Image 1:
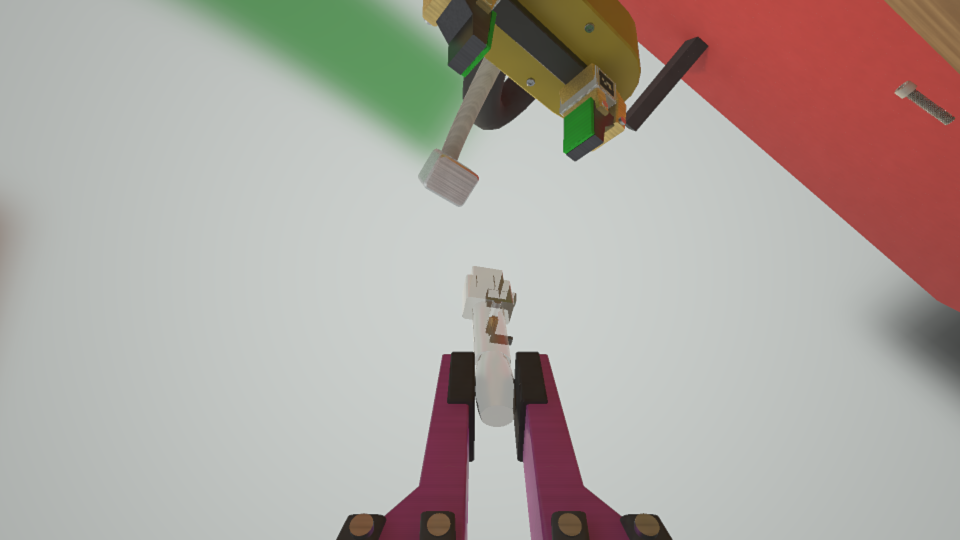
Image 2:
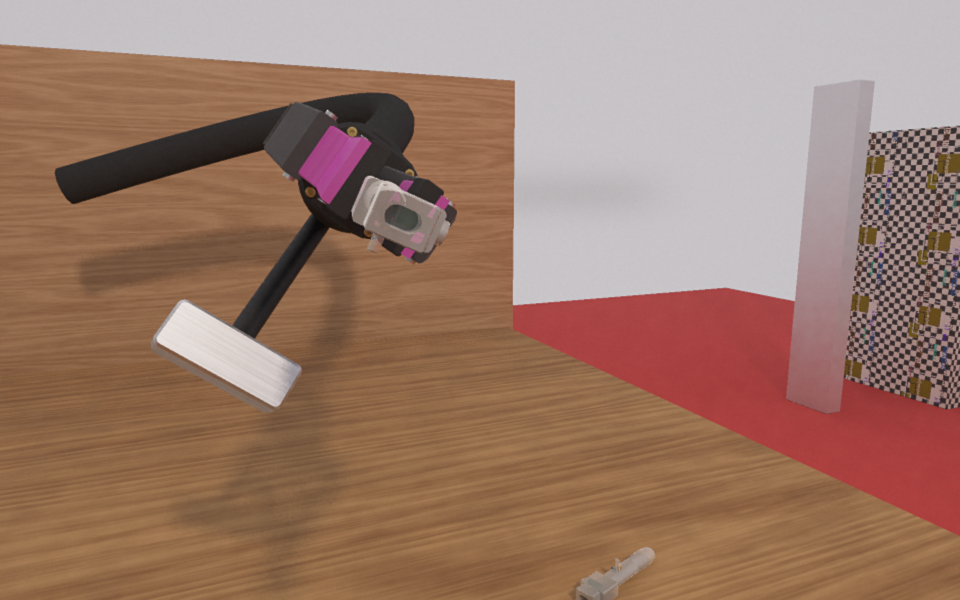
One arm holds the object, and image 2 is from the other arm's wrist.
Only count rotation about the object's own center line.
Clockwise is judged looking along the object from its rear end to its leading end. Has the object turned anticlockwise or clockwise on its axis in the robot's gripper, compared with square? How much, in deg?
Clockwise, 11°
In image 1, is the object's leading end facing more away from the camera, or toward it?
Away
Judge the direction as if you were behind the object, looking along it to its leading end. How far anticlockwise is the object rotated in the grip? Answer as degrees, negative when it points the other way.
-11
